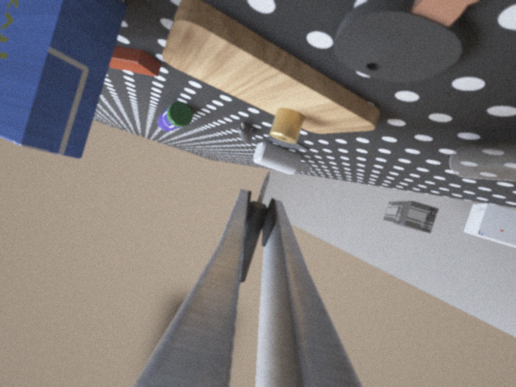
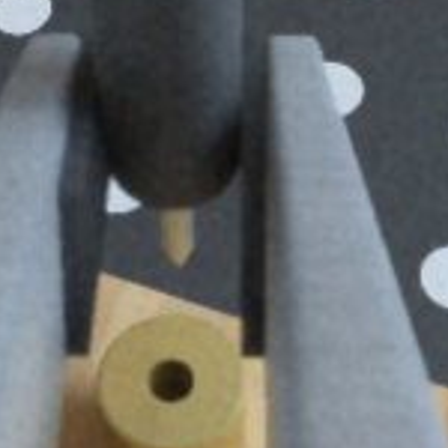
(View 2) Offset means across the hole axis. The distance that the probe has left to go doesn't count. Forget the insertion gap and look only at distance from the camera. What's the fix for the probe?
Move it toward the camera.
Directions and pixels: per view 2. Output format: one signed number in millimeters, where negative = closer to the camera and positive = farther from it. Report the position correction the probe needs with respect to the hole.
-3
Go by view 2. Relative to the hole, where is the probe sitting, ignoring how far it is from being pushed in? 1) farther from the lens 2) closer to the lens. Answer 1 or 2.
1
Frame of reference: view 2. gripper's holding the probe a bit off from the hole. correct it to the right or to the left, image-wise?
to the left
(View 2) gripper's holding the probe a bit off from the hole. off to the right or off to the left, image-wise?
to the right
